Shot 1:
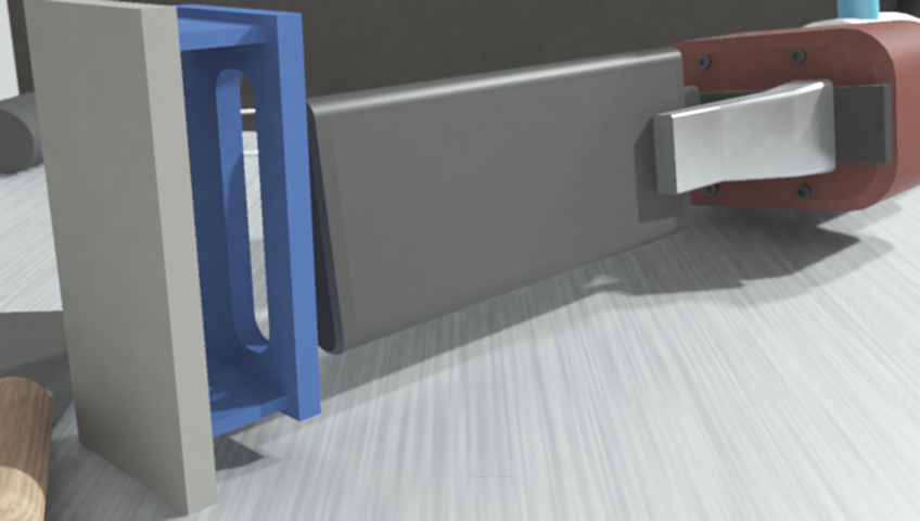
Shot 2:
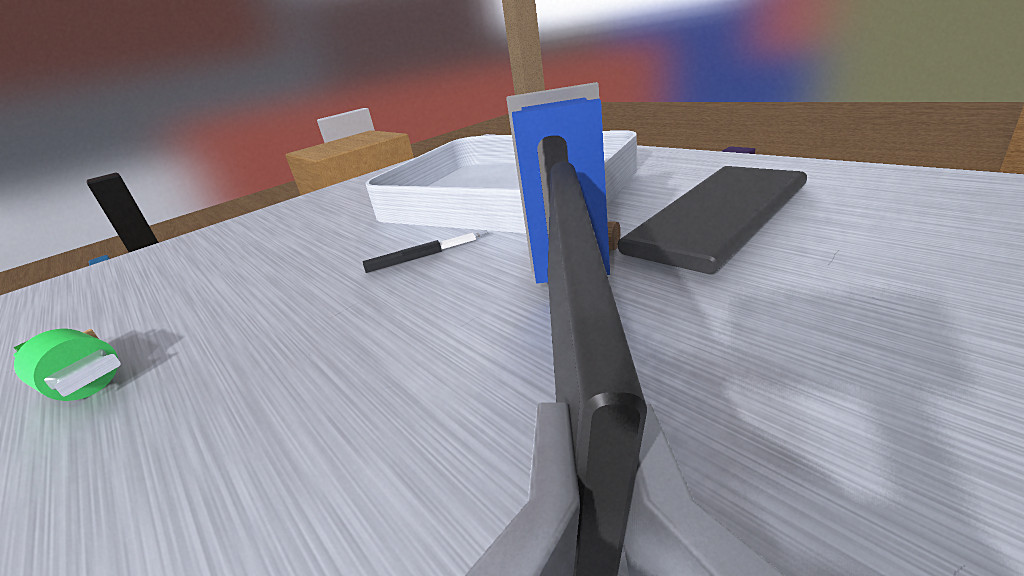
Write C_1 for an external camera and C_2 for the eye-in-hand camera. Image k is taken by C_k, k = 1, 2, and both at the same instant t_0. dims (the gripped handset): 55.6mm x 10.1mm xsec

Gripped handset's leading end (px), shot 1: (310, 231)
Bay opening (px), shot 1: (265, 210)
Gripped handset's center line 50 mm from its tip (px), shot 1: (472, 190)
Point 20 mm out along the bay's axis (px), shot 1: (341, 193)
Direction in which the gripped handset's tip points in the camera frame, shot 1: [-0.70, 0.22, -0.68]
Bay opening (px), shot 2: (558, 201)
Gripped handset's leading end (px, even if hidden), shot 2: (560, 224)
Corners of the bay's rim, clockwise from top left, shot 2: (535, 138), (566, 133), (577, 257), (550, 260)
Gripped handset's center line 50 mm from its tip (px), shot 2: (568, 279)
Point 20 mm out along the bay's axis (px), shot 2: (560, 217)
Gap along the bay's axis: 10.9 mm
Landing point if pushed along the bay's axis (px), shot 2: (558, 215)
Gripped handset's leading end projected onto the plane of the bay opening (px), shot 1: (268, 242)
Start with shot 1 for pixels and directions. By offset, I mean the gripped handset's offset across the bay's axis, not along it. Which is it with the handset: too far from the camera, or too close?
Too far from the camera, 1.9 mm.
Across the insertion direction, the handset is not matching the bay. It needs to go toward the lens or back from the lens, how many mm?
Toward the lens, 1.9 mm.
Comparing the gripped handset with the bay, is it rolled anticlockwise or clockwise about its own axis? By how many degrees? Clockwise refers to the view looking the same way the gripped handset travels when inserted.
Clockwise, 8°
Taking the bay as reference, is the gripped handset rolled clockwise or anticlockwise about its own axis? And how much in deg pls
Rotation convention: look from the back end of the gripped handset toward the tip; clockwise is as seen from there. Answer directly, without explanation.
Clockwise, 8°
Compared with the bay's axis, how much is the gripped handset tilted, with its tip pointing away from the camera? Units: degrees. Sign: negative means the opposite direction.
0
